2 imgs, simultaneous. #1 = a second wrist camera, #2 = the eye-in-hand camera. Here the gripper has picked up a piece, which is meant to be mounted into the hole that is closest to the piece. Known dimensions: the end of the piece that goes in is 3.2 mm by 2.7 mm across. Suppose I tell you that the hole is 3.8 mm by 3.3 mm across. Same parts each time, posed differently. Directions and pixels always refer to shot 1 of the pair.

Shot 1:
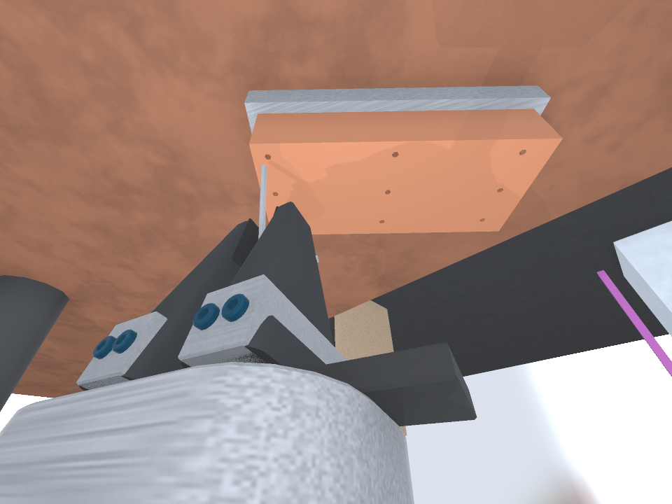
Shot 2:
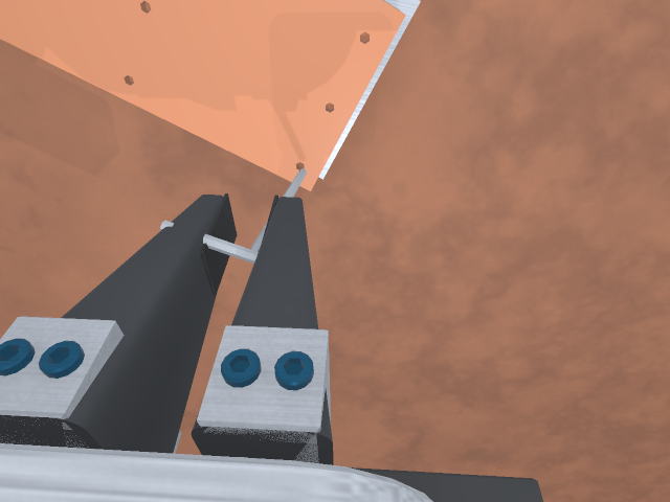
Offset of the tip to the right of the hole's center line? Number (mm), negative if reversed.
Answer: -1.1
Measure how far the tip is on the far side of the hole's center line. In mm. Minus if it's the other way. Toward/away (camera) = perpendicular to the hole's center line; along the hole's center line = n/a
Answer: 1.8
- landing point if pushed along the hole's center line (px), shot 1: (265, 158)

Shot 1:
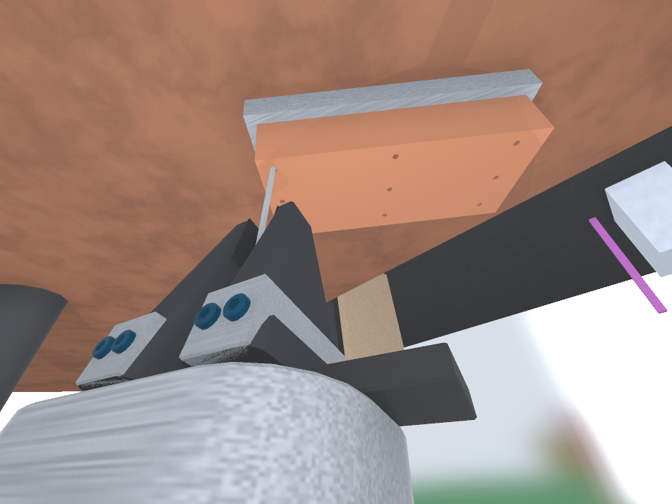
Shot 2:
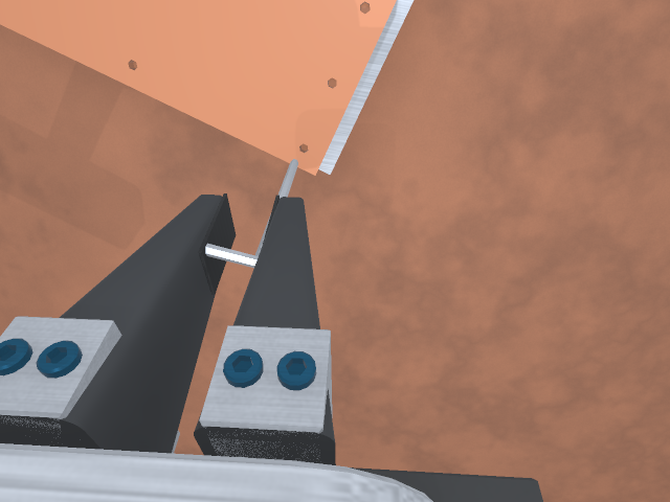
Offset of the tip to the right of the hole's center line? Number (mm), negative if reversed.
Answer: -0.3
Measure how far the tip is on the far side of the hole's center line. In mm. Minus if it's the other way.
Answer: -5.3
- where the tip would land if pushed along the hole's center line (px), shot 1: (273, 162)

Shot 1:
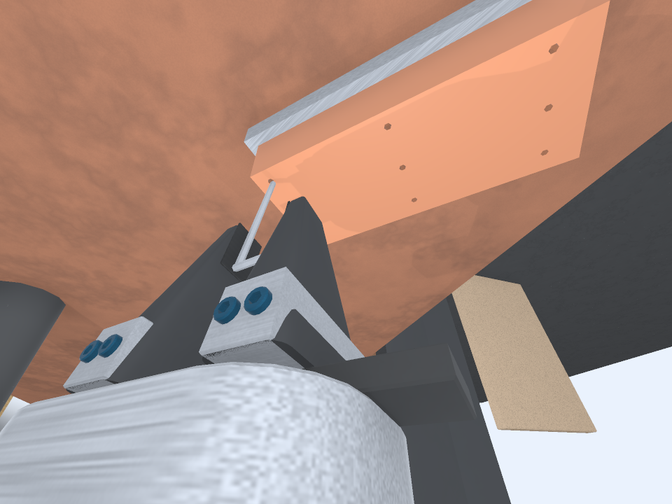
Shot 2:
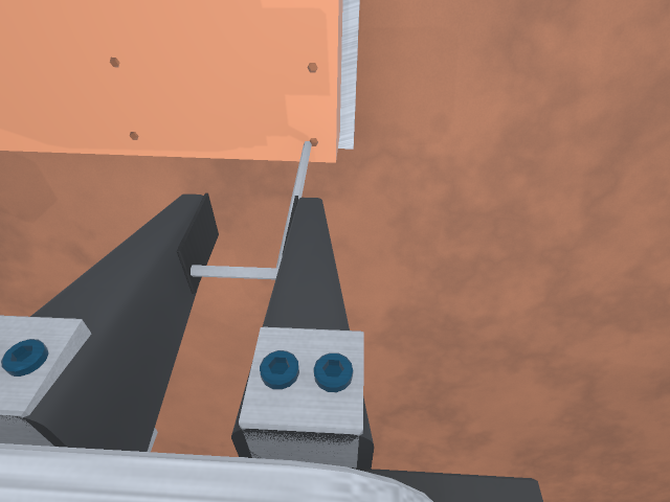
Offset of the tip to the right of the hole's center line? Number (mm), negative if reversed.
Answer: 1.5
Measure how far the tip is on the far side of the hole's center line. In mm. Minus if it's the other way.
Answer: -1.3
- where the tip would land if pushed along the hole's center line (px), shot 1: (273, 180)

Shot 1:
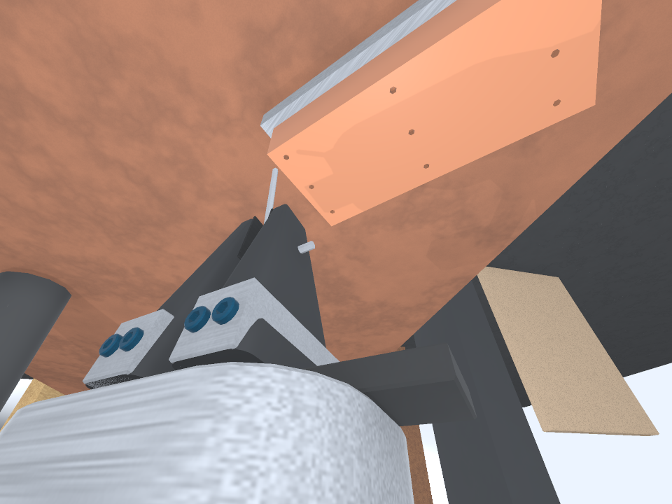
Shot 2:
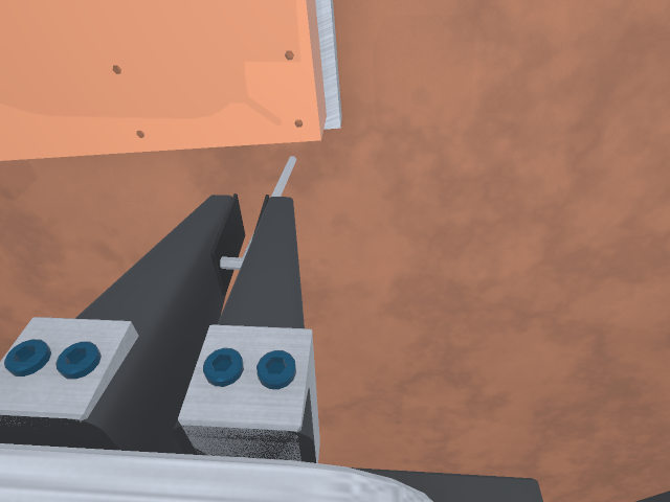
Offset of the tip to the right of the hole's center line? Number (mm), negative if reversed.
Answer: -4.7
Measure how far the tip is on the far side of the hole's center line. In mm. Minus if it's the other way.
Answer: -4.6
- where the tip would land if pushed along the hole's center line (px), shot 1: (279, 148)
